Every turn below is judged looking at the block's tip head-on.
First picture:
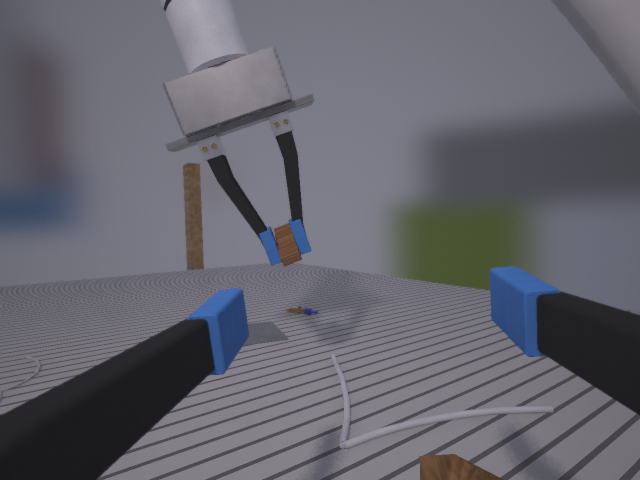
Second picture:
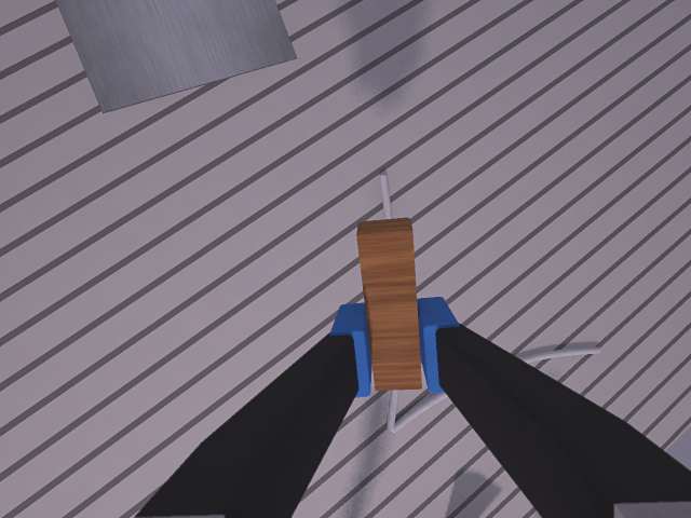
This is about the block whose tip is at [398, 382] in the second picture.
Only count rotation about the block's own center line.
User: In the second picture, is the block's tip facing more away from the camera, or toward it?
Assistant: Away
